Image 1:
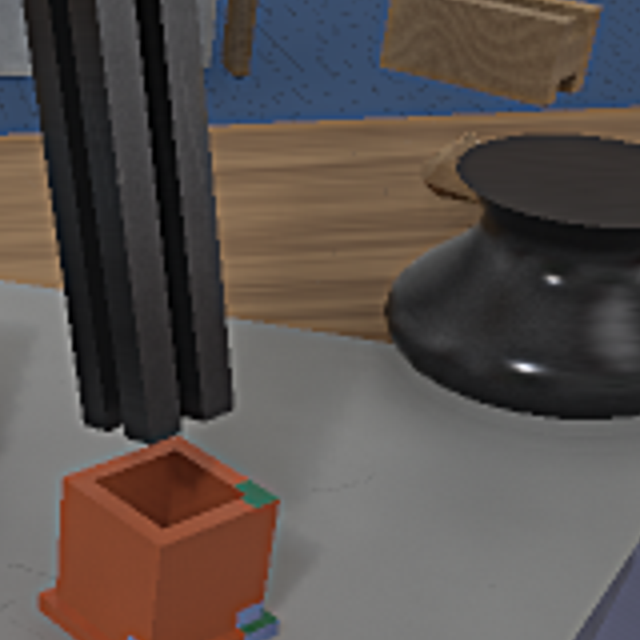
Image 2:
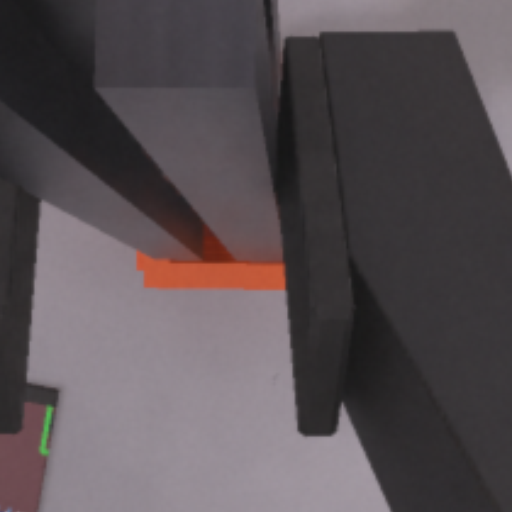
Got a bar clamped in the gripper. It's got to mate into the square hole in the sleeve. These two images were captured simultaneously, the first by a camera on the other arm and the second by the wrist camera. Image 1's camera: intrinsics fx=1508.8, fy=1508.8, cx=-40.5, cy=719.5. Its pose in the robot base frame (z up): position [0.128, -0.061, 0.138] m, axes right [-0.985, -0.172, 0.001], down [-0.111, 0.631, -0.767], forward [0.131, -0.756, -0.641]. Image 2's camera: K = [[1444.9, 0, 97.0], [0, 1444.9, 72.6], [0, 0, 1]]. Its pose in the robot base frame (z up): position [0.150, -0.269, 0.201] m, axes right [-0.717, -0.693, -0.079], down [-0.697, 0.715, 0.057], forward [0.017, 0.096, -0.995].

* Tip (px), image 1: x=158, y=417
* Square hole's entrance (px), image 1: x=169, y=488
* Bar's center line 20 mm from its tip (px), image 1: x=141, y=275
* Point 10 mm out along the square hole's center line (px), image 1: x=176, y=426
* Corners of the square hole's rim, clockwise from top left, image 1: x=92, y=480, x=176, y=449, x=248, y=495, x=163, y=529
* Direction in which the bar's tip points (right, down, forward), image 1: [0.18, 0.85, 0.50]
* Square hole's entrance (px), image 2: x=233, y=200
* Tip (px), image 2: x=220, y=195
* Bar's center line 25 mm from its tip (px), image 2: x=207, y=171
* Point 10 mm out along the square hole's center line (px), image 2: x=234, y=212
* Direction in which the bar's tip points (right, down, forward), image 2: [0.14, 0.18, 0.97]
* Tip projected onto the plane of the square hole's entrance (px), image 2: x=220, y=182
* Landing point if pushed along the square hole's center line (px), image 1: x=151, y=485
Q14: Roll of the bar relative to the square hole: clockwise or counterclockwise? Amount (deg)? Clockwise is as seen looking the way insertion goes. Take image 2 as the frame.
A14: 0.0°
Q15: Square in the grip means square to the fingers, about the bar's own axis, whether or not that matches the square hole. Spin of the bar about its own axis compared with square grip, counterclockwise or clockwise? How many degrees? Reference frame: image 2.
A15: 1.1° clockwise
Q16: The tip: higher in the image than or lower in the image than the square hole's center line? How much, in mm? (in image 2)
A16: 2 mm higher
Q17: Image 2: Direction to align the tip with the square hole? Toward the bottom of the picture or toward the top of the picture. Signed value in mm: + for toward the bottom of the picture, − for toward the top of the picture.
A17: 2
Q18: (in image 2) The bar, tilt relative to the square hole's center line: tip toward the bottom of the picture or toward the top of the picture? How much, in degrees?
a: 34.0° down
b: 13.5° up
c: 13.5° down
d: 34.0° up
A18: c
